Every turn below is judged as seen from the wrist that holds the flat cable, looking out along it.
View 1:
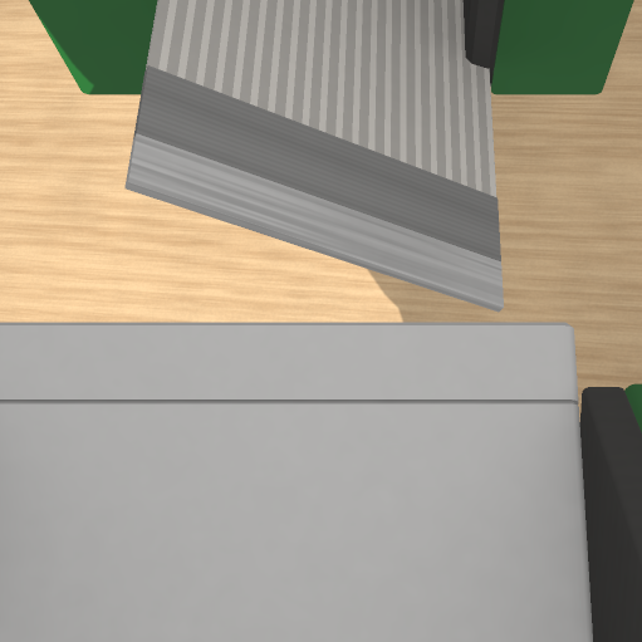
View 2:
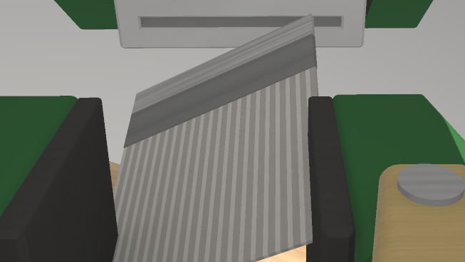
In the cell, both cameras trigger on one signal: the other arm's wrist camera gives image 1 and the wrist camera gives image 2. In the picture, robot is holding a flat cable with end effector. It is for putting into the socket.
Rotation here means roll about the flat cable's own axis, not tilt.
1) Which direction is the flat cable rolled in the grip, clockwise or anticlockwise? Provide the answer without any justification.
anticlockwise
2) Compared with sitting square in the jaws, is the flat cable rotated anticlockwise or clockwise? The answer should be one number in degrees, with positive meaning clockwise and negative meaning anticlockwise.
-29
